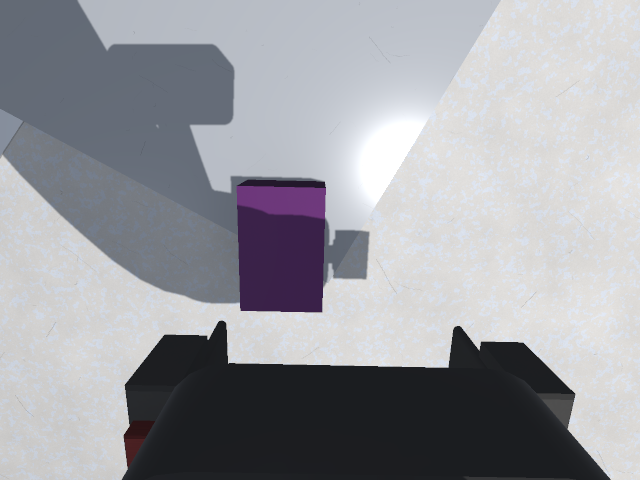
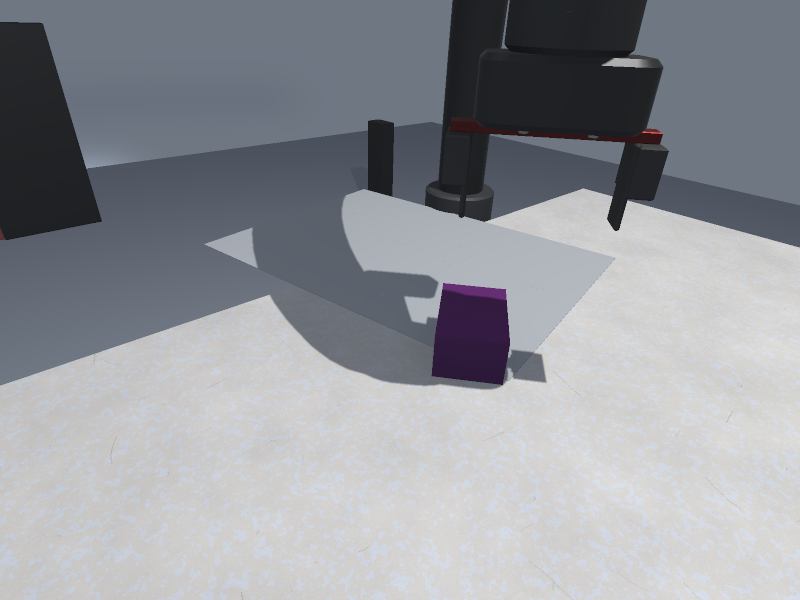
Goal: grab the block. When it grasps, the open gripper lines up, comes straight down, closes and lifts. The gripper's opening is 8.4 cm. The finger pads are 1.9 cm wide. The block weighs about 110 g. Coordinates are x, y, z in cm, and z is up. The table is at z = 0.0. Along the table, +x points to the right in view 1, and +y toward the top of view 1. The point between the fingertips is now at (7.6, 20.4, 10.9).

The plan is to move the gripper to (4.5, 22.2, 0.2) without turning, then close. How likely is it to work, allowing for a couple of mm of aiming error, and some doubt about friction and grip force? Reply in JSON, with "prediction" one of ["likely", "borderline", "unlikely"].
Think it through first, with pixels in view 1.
Open fingertips: (216, 230) and (348, 234)
Their height above the table: 0.2 cm
Way in: clear.
The fingers overlap it by 3.2 cm from their tips.
Width at the pads: 4.7 cm
Once gripped, the pads press on it head-on.
Weight: about 110 g
Center of mass: (283, 244), 0.4 cm horizontally from the middle of where it's gripped
The pads can hold that.
Answer: {"prediction": "likely"}
